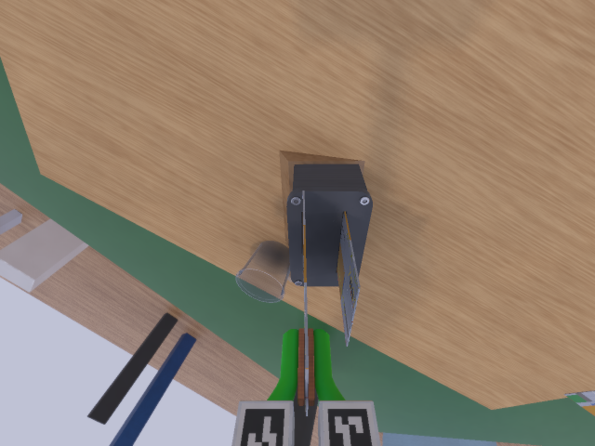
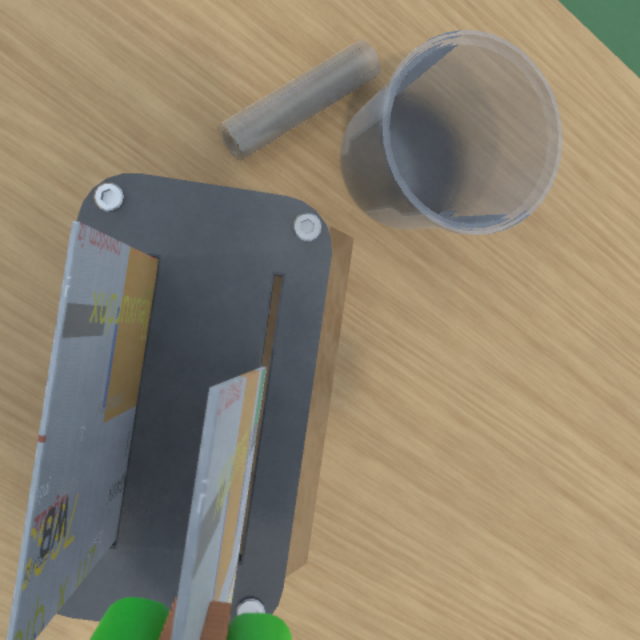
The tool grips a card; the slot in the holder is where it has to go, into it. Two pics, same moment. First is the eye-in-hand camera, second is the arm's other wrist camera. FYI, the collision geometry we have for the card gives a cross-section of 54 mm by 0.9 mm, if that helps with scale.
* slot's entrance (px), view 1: (303, 245)
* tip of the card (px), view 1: (303, 227)
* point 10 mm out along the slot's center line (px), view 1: (303, 257)
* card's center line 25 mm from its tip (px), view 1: (304, 260)
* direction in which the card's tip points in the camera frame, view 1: [-0.02, -0.67, 0.74]
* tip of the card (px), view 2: (242, 511)
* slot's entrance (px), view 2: (257, 417)
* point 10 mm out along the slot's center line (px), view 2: (255, 424)
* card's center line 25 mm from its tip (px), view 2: (231, 545)
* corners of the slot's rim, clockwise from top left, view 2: (273, 277), (282, 278), (241, 559), (232, 558)
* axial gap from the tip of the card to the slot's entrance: 2.0 mm
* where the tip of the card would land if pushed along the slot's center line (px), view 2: (243, 508)
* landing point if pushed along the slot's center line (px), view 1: (303, 225)
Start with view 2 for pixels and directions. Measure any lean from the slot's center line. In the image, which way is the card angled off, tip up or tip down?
Tip down
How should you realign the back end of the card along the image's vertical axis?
Tilt it down
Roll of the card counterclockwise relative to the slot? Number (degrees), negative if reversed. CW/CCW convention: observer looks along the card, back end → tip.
0
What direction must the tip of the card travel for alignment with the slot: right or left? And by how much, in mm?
2.6 mm right
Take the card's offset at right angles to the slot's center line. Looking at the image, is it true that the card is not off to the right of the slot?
Yes
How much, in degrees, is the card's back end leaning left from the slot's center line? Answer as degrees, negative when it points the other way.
0
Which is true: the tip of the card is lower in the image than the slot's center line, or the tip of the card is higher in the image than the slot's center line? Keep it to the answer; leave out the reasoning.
lower
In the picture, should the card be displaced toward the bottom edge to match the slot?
No
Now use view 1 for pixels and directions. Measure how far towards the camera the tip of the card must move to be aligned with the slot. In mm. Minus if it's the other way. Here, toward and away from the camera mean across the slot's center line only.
-17.3
